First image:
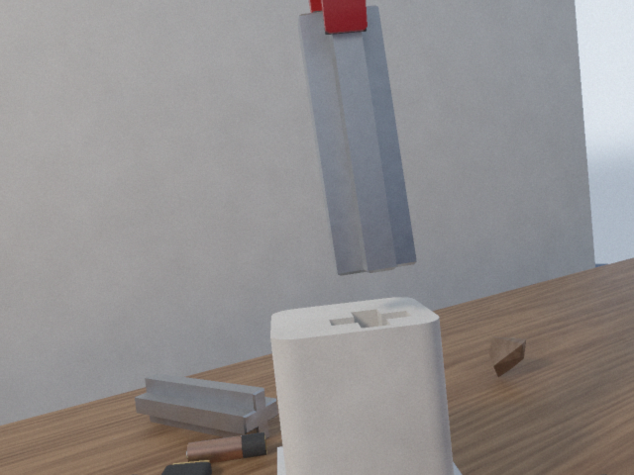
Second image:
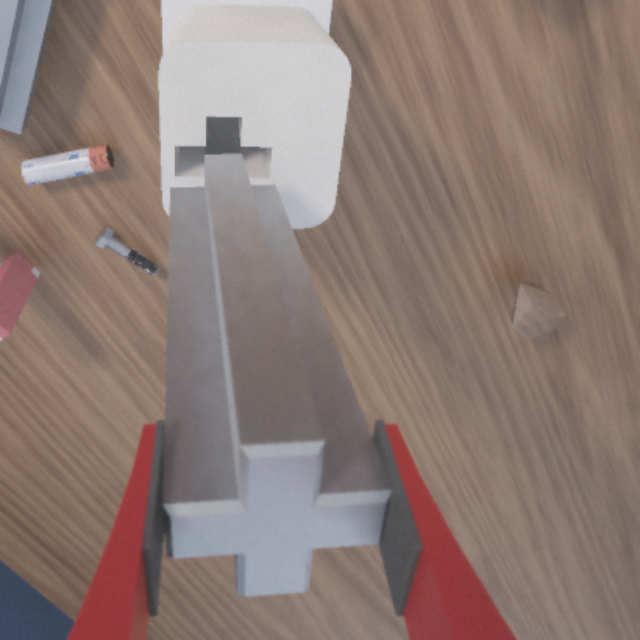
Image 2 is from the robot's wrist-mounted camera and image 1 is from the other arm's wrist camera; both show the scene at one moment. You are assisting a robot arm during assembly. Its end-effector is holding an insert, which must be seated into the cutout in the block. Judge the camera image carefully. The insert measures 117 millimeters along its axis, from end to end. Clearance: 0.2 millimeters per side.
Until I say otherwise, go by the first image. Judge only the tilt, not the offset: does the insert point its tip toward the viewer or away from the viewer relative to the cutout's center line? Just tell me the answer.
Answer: Toward
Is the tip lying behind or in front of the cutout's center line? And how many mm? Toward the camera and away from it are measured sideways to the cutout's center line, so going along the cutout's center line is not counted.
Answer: Behind, 1 mm
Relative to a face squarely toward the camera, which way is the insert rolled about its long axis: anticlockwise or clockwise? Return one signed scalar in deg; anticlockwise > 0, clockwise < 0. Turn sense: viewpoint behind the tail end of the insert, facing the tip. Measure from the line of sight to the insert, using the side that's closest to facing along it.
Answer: 9.7
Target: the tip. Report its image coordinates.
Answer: (375, 269)
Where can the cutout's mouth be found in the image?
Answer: (369, 318)
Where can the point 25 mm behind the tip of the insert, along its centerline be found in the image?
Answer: (367, 214)
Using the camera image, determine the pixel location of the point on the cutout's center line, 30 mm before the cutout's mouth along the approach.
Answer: (363, 252)
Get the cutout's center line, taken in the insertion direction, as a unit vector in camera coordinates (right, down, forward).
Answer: [0.11, 0.99, 0.06]
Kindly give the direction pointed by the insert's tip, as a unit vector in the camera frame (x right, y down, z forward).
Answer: [0.15, 0.99, 0.00]
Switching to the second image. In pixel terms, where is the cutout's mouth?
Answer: (223, 162)
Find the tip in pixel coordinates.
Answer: (222, 200)
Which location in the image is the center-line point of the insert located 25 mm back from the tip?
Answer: (228, 237)
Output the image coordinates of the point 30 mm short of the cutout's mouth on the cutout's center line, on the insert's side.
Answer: (223, 200)
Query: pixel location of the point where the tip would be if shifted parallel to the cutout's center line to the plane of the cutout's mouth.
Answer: (222, 173)
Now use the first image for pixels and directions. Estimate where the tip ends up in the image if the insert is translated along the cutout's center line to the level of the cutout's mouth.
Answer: (380, 316)
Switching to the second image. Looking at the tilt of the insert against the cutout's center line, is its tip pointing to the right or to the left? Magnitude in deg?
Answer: Left, 4.0°
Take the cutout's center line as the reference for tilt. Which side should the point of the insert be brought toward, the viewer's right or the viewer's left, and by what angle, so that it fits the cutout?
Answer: The viewer's right, 4.0°
